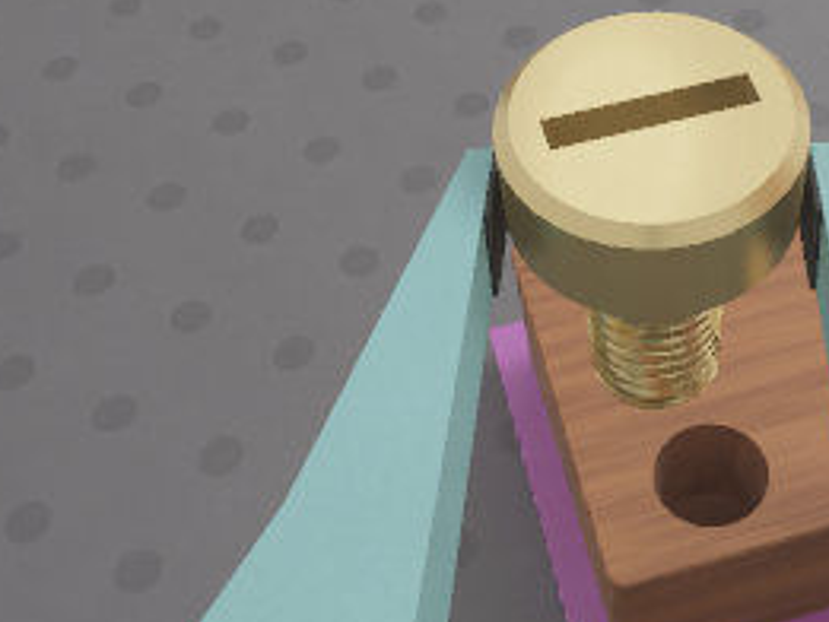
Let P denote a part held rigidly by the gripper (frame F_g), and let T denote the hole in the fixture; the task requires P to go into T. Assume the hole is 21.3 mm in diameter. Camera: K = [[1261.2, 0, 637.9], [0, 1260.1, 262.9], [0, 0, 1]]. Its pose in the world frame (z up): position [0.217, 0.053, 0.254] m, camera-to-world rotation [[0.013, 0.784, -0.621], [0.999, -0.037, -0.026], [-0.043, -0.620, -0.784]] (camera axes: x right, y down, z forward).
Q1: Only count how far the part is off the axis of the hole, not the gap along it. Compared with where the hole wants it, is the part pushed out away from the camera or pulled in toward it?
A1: Pulled in
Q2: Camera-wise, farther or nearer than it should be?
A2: Nearer
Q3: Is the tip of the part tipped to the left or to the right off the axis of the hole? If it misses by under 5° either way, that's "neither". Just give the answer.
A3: neither
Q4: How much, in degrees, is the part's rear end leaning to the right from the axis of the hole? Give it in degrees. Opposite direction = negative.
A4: 1
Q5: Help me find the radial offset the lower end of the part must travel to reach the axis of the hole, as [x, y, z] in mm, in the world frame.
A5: [-3.9, 8.8, 0.0]
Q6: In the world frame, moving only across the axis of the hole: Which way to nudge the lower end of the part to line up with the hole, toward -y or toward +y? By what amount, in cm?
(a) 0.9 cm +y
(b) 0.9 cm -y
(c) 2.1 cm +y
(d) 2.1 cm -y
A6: a
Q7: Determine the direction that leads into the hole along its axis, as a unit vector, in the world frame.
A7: [0.00, 0.00, -1.00]
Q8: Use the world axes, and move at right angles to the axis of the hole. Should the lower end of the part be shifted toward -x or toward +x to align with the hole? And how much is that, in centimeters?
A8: -x, 0.4 cm
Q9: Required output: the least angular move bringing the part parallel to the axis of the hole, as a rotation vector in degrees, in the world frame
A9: [1, -2, 0]
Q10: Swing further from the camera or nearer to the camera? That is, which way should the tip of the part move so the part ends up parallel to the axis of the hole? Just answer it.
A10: Nearer
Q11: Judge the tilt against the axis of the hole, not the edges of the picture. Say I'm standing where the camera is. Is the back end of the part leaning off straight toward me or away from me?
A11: Toward
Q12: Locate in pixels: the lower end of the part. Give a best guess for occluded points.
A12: (655, 356)
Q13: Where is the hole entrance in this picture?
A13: (710, 474)
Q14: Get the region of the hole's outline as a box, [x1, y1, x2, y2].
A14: [652, 424, 769, 527]
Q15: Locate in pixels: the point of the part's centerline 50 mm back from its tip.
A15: (651, 138)
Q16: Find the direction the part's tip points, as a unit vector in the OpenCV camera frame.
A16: [0.02, 0.59, 0.81]
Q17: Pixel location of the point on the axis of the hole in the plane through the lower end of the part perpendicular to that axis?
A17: (711, 333)
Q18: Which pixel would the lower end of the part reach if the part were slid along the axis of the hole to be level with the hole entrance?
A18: (663, 494)
